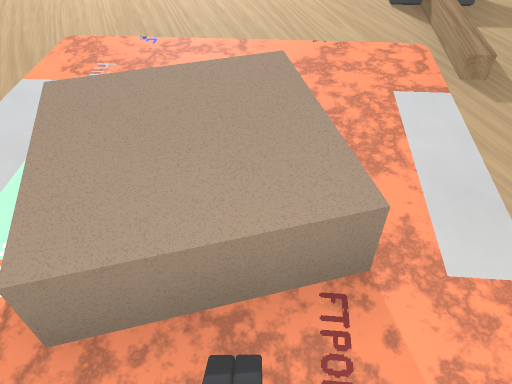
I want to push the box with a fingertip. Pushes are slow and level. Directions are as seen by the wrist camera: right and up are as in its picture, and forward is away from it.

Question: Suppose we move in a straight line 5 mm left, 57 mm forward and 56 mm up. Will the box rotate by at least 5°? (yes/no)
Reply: yes

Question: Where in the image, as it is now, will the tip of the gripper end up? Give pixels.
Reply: (231, 219)
